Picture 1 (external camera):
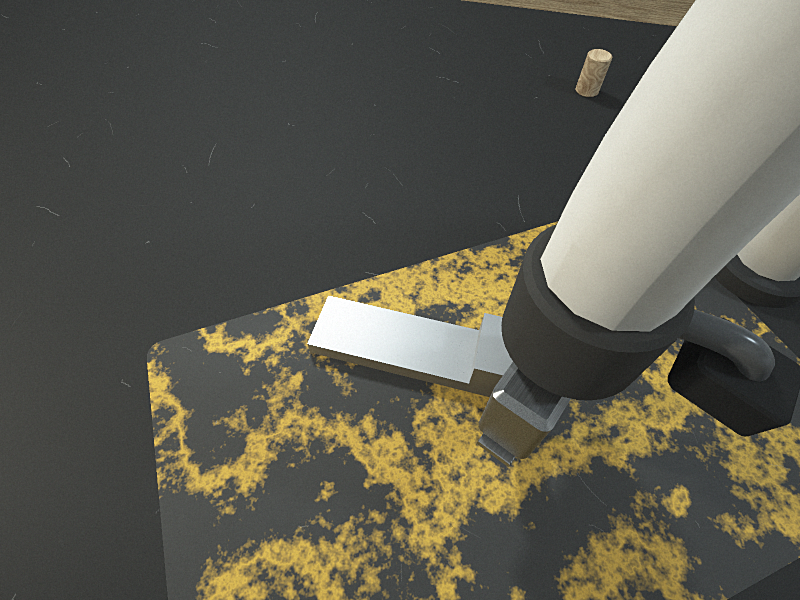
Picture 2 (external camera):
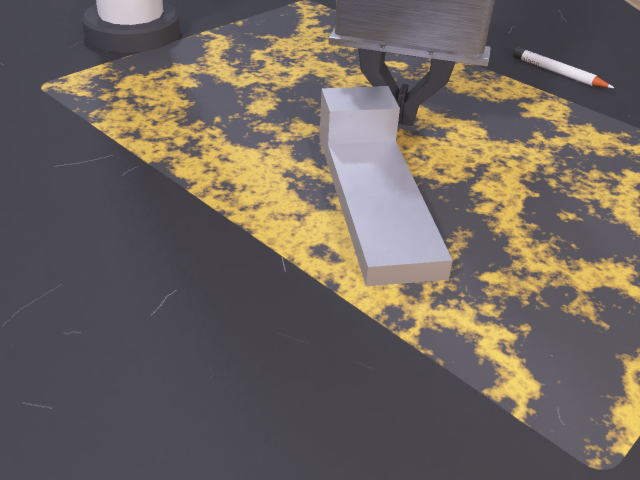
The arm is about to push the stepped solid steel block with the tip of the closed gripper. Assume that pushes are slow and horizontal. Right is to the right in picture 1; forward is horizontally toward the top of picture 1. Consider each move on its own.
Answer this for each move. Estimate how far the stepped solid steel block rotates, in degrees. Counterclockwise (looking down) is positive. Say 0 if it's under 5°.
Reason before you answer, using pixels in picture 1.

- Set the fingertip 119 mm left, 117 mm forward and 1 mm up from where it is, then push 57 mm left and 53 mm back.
Center of mass: (436, 348)
Path: (366, 287) to (294, 339)
Looking along the push, its line passes 85 mm right of the center of mass.
Pushing on the right turns it counterclockwise.
Answer: 22

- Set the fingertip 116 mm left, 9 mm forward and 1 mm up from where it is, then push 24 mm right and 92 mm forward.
Center of mass: (436, 348)
Path: (364, 403) to (397, 302)
Looking along the push, its line passes 42 mm left of the center of mass.
Pushing on the left turns it clockwise.
Answer: -48

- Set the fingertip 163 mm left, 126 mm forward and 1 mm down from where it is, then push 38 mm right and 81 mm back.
Center of mass: (436, 348)
Path: (317, 280) to (354, 361)
Looking along the push, its line passes 64 mm right of the center of mass.
Pushing on the right turns it counterclockwise.
Answer: 26

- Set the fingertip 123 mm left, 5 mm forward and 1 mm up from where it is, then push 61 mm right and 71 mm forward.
Center of mass: (436, 348)
Path: (353, 407) to (430, 327)
Looking along the push, its line passes 16 mm left of the center of mass.
Pushing on the left turns it clockwise.
Answer: -41

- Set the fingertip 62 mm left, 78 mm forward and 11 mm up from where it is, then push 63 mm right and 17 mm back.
Center of mass: (436, 348)
Path: (432, 319) to (510, 337)
Looking along the push, its line passes 20 mm left of the center of mass.
Pushing on the left turns it clockwise.
Answer: -16

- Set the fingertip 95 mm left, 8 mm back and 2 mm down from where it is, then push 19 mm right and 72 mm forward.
Center of mass: (436, 348)
Path: (391, 426) to (415, 342)
Looking along the push, its line passes 18 mm left of the center of mass.
Pushing on the left turns it clockwise.
Answer: -32

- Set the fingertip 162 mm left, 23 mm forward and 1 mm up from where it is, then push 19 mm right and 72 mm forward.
Center of mass: (436, 348)
Path: (304, 386) to (337, 308)
Looking along the push, its line passes 91 mm left of the center of mass.
Pushing on the left turns it clockwise.
Answer: -25
